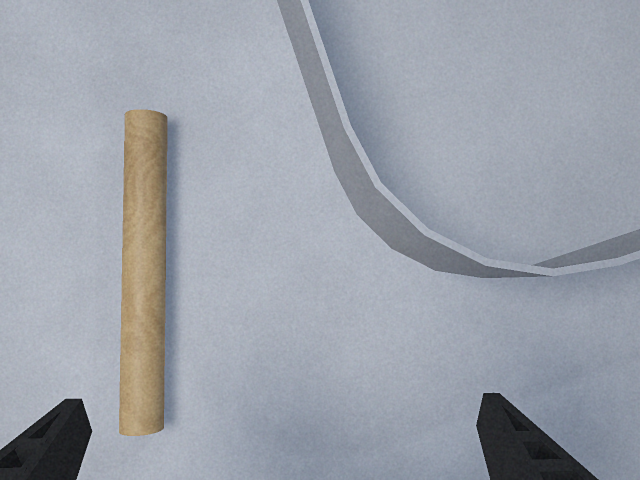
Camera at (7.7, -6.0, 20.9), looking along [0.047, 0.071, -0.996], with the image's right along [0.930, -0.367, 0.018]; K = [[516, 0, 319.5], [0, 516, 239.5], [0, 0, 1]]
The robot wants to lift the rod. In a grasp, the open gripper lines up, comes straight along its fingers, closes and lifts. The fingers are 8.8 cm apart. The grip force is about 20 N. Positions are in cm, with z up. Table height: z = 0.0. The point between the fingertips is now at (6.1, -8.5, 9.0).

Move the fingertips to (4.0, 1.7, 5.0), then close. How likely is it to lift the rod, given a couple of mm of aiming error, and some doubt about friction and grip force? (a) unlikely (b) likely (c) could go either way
a

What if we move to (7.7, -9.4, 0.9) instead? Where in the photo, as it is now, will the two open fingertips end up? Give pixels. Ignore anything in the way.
(226, 367) and (456, 364)
